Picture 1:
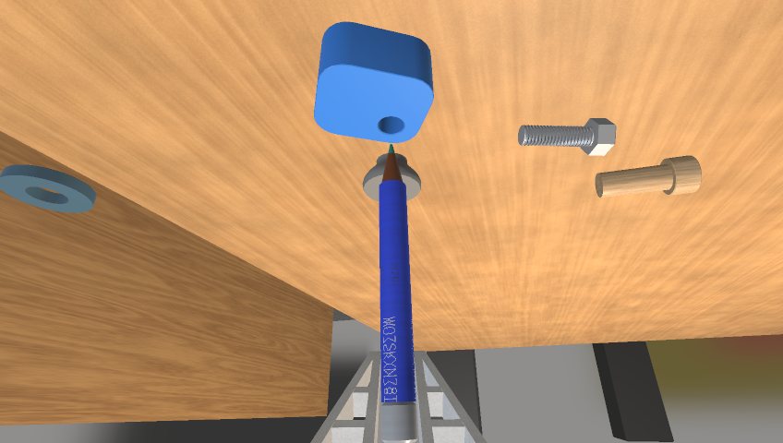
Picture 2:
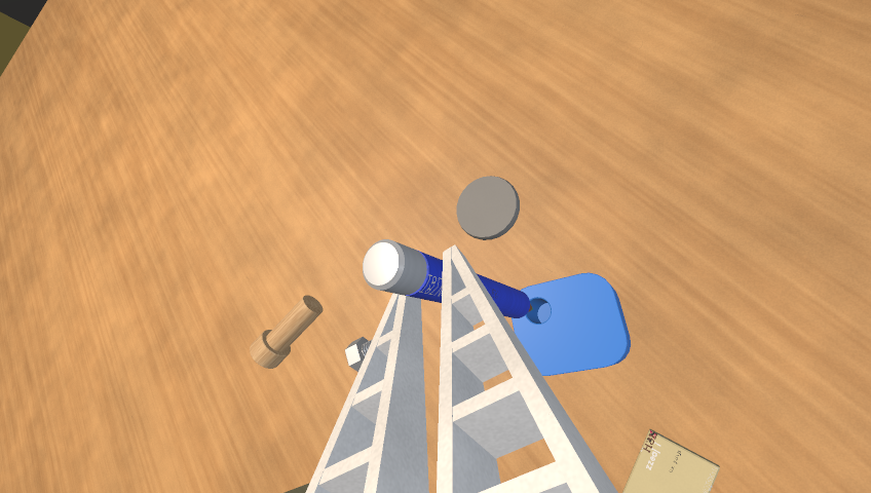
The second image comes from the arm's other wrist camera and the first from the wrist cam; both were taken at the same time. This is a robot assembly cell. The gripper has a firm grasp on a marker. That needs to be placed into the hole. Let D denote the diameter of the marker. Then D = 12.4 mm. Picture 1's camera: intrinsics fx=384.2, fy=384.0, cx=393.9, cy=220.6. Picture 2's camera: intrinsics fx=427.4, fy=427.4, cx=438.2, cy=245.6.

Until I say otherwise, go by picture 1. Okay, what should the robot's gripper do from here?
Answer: It's lined up and straight, so push it straight in.
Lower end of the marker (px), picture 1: x=391, y=144
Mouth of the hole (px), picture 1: x=391, y=126
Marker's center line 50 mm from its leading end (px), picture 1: x=394, y=241
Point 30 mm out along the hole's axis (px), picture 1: x=391, y=177
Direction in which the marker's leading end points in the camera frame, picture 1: [-0.03, -0.90, 0.43]
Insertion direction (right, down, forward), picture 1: [-0.01, -0.90, 0.44]
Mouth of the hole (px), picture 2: x=537, y=310
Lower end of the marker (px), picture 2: x=531, y=308
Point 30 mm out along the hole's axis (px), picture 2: x=520, y=305
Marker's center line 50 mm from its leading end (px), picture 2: x=494, y=297
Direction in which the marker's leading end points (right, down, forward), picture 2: [0.48, 0.21, 0.85]
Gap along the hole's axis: 11 mm
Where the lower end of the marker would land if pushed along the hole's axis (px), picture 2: x=537, y=310
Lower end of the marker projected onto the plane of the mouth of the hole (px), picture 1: x=391, y=126
